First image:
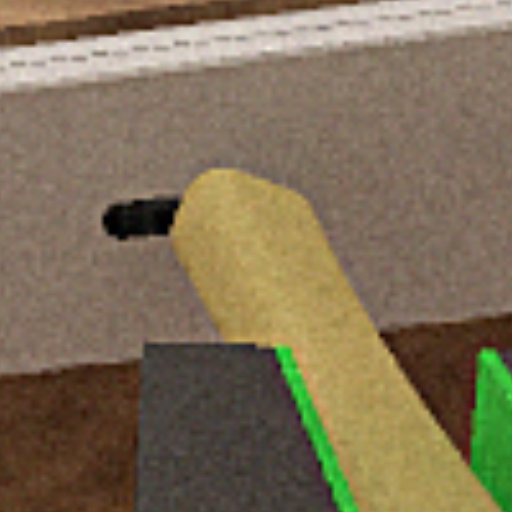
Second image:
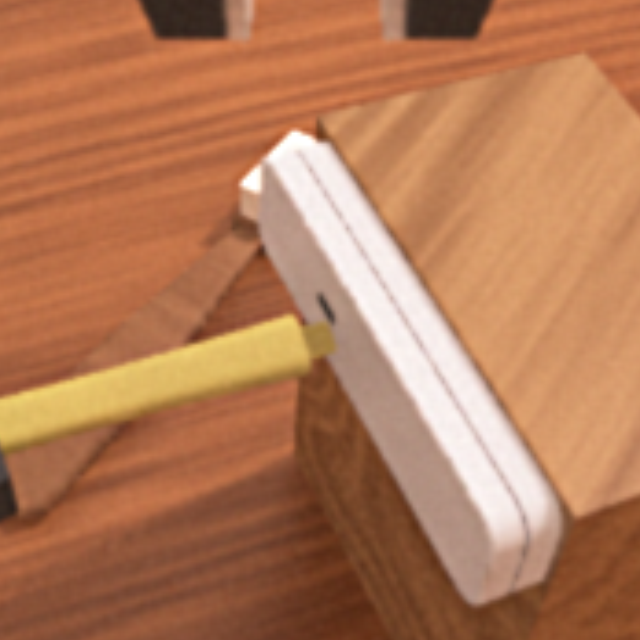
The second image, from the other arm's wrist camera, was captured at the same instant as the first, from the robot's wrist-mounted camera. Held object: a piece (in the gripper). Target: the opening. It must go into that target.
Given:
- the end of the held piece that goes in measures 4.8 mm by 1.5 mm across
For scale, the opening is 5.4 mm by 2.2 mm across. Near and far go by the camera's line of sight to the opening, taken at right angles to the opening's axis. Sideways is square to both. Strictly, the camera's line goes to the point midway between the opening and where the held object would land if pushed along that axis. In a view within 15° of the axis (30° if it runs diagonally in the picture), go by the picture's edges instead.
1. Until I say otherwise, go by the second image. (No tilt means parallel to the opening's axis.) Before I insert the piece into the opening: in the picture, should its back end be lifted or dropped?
Dropped

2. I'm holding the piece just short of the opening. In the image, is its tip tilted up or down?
Down

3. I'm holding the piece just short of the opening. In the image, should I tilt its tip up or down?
Up

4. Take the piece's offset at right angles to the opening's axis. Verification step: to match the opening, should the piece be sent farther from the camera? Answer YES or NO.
YES

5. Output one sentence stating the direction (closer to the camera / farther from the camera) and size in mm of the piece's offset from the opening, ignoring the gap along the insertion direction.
The piece is 3 mm closer to the camera.

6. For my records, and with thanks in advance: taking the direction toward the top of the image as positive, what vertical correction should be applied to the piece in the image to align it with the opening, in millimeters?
+4 mm

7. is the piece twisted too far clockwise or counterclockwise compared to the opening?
clockwise

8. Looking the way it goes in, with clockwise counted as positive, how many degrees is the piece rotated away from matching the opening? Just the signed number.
+27

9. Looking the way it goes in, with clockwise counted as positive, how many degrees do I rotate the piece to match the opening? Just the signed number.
-27

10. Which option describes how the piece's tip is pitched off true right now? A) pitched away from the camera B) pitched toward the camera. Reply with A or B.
A
